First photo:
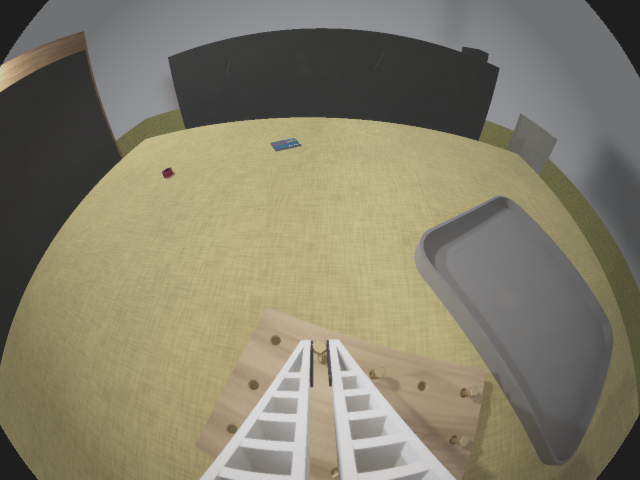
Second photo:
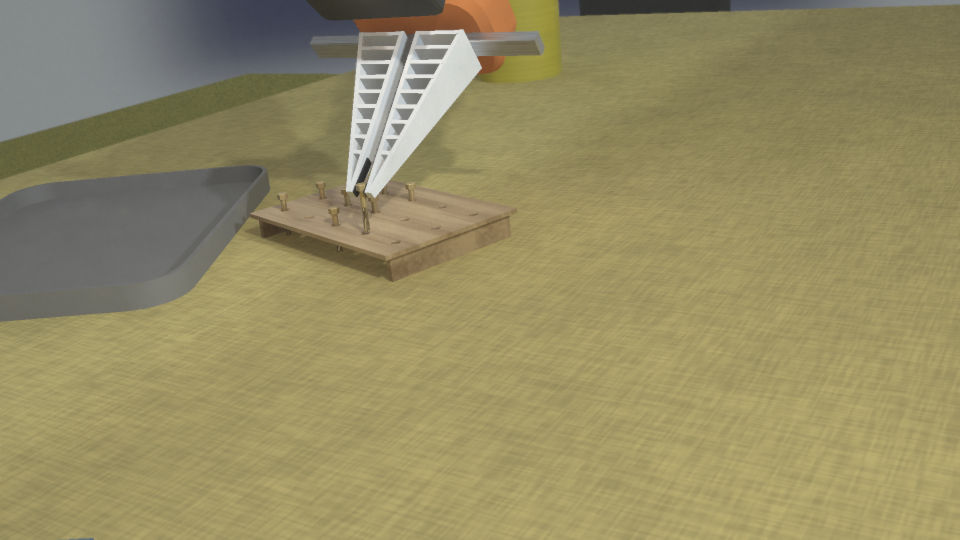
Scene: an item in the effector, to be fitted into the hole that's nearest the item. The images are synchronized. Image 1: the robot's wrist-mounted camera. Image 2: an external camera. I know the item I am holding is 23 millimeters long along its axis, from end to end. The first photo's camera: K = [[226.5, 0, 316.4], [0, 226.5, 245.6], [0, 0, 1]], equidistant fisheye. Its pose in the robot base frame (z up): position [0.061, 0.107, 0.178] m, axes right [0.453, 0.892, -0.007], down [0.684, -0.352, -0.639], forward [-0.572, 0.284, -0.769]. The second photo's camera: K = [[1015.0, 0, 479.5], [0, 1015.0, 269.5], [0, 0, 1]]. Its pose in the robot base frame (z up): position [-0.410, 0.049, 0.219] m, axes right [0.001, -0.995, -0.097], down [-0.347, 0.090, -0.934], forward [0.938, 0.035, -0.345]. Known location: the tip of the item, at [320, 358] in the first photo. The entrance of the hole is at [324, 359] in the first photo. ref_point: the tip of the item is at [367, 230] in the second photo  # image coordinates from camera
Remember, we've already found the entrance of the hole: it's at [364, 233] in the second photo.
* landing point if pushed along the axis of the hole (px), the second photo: [367, 233]
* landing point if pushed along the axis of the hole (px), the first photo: [320, 359]
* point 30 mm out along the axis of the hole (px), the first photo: [326, 341]
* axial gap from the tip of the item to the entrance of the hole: 1.4 mm
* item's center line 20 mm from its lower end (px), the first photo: [319, 348]
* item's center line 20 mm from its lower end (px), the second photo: [362, 189]

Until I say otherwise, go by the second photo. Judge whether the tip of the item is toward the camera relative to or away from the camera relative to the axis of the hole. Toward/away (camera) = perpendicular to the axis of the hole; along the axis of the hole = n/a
toward

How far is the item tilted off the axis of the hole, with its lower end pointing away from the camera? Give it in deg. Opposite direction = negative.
-0.1
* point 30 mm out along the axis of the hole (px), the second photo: [355, 171]

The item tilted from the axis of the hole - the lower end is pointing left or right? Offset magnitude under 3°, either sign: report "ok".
ok
